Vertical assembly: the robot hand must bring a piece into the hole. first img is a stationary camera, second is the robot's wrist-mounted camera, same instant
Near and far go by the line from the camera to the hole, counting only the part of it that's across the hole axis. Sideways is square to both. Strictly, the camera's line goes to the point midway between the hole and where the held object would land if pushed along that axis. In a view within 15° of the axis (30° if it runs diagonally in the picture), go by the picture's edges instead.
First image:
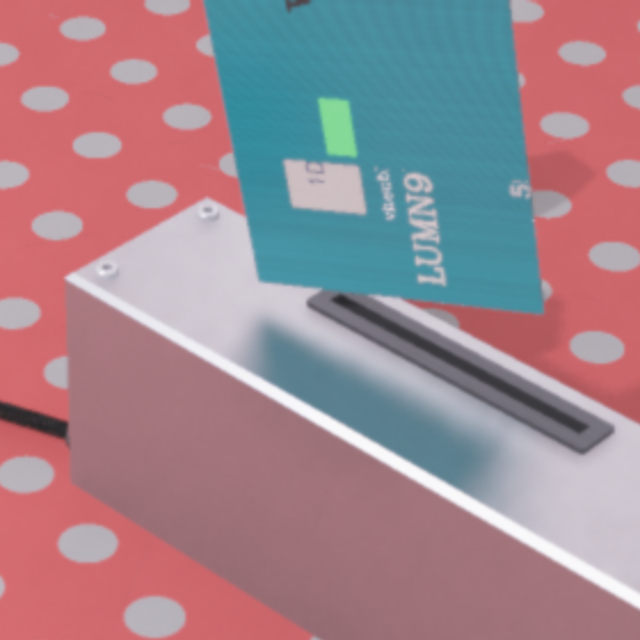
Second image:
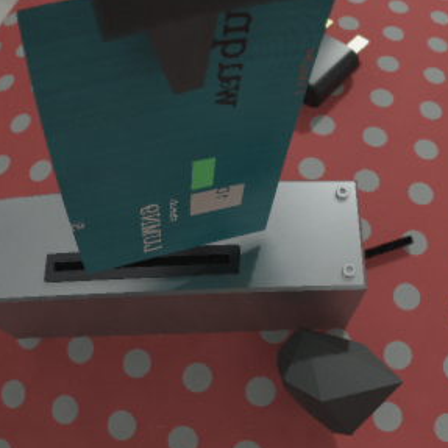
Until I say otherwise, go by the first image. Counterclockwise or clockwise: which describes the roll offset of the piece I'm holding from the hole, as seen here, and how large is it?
Counterclockwise, 17.8°.
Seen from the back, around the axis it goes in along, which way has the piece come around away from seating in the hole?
Counterclockwise
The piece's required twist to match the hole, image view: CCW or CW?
CW
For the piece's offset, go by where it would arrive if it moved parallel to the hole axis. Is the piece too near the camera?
No
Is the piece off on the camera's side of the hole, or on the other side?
the other side
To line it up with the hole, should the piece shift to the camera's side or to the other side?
the camera's side
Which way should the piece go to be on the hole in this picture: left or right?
right
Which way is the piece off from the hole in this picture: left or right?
left
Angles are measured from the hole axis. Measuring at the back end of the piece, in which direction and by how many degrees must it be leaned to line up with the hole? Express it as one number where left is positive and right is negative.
-11.2°
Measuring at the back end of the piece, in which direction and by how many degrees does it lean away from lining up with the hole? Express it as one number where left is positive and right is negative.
+11.2°
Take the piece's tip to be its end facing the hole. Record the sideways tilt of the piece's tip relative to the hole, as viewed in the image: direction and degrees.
Right, 11.2°
